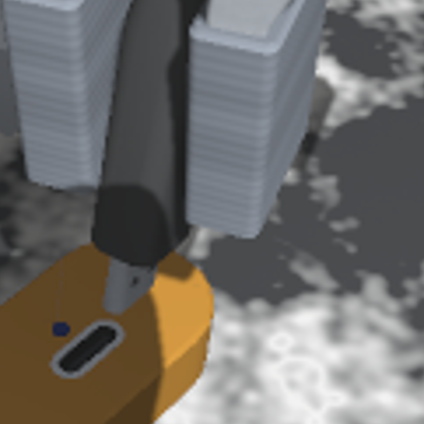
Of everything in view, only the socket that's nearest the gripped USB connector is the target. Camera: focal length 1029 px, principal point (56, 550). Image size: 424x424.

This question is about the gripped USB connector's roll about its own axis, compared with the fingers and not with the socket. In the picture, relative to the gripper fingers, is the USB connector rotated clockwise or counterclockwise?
It's rotated clockwise.
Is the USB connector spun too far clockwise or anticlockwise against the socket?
anticlockwise
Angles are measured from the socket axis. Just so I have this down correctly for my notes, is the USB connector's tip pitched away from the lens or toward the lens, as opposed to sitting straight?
Toward
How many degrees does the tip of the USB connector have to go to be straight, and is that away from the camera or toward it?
10°, away from the camera
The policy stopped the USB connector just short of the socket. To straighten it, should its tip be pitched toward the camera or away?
Its tip should be pitched away from the camera.
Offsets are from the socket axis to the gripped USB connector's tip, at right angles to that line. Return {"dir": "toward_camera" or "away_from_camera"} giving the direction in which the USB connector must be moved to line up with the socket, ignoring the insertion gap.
{"dir": "toward_camera"}
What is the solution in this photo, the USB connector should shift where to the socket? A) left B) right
A
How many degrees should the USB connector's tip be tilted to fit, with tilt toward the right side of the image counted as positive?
7°
